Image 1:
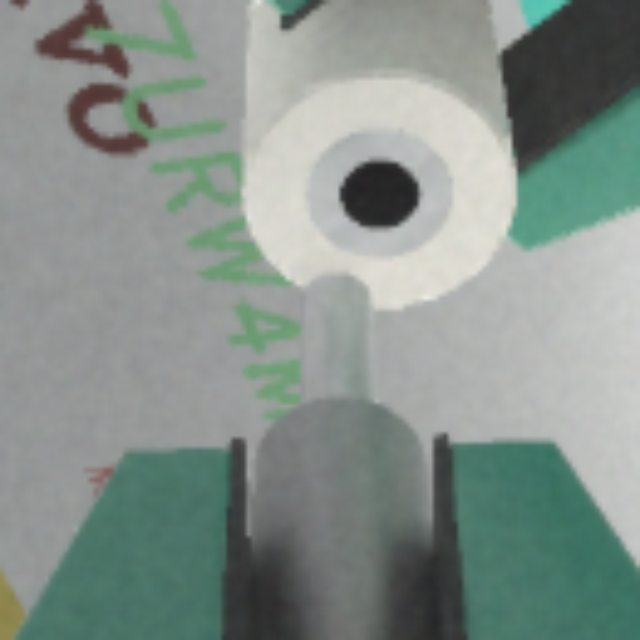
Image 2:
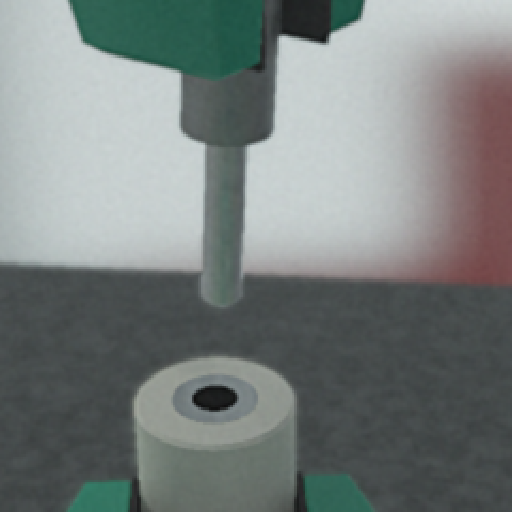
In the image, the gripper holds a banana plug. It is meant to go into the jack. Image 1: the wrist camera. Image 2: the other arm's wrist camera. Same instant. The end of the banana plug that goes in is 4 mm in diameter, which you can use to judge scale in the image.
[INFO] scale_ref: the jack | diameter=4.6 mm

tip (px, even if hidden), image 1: x=336, y=299
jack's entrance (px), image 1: x=379, y=194
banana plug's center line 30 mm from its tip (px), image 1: x=343, y=615
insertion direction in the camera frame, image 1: [0.00, -0.44, 0.90]
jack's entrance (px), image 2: x=214, y=398
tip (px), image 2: x=221, y=299
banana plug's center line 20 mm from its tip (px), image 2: x=227, y=107
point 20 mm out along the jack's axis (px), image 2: x=209, y=214
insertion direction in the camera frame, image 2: [0.02, 0.89, 0.46]
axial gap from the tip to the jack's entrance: 9.6 mm
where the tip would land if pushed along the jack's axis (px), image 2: x=223, y=382
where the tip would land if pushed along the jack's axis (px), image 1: x=333, y=213
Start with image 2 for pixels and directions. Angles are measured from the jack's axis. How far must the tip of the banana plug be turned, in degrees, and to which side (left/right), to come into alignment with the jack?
3.0 degrees, right
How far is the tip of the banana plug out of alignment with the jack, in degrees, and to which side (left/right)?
3.0 degrees, left
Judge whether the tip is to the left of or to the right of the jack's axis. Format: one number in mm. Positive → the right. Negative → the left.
0.9
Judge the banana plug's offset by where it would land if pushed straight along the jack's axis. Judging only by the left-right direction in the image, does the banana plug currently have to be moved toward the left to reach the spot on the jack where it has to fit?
Yes
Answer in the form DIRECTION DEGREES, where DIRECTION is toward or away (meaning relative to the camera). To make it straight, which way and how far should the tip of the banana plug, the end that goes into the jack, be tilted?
toward 2.5
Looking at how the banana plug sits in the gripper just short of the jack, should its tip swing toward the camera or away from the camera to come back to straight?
Its tip should swing 2.5° toward the camera.
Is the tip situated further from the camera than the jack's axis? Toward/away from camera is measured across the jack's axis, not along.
yes
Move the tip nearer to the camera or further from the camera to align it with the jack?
nearer
